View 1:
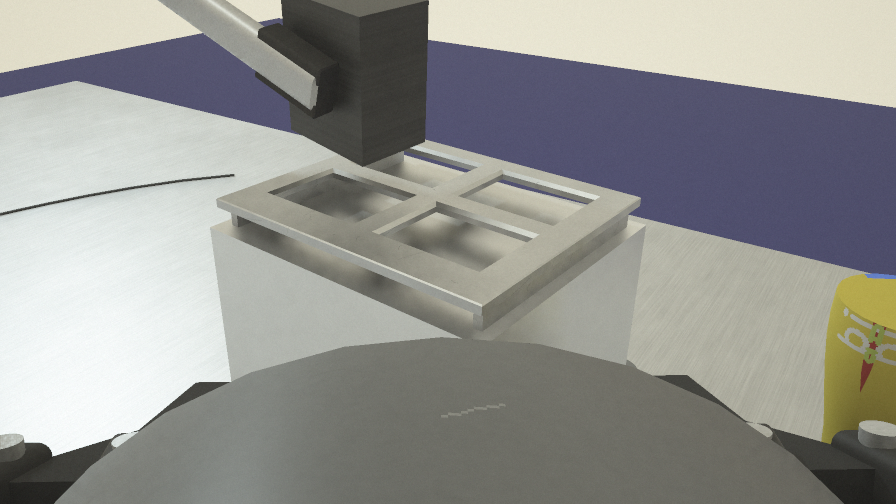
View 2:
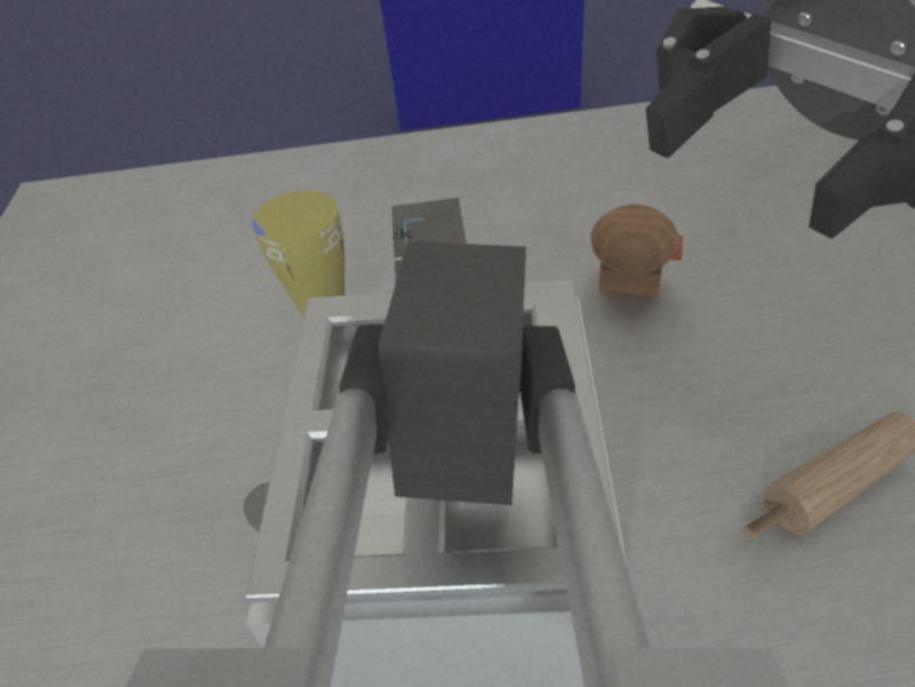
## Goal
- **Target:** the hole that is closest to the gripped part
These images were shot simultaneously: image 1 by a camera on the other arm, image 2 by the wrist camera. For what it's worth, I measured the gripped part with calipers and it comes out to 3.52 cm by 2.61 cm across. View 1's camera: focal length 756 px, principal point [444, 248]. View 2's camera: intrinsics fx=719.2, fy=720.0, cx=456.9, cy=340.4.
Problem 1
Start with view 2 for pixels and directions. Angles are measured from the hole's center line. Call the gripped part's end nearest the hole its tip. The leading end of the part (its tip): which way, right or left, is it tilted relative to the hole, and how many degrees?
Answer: Left, 5°
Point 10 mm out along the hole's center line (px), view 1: [340, 164]

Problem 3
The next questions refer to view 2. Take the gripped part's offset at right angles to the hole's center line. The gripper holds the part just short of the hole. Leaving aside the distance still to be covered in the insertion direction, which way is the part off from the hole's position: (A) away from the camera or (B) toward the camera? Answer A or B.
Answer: A

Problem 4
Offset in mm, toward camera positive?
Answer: -0.8 mm

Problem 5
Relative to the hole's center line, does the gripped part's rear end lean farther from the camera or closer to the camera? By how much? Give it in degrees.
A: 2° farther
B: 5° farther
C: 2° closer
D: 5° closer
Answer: B

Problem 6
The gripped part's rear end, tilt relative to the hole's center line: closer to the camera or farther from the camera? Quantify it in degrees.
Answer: 5° farther
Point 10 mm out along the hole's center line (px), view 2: [495, 458]
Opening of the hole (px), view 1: [342, 193]
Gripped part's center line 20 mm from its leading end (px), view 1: [356, 76]

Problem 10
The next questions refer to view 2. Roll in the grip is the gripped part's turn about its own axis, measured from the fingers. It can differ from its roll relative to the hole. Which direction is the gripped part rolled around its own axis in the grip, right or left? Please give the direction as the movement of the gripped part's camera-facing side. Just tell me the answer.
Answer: Left
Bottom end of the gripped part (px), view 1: [357, 135]
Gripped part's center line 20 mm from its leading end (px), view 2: [459, 380]

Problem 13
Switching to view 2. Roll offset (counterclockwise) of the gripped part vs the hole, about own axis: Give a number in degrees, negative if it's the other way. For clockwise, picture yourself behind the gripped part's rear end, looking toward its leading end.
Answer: -6

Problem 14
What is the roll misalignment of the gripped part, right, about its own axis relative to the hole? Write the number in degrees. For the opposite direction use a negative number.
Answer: -6
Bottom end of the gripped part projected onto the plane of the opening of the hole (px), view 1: [359, 186]
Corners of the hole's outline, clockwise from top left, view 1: [272, 192], [333, 169], [411, 195], [352, 222]
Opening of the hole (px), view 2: [497, 481]
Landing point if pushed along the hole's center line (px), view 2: [466, 482]
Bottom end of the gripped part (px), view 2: [460, 441]
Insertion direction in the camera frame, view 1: [-0.01, 0.89, 0.45]

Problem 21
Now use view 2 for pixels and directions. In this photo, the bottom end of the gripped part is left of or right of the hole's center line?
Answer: Left

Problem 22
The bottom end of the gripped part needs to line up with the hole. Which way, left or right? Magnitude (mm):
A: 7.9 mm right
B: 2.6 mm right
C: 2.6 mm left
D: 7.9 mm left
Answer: A

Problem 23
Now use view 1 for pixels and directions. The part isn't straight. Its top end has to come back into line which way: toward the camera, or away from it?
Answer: away
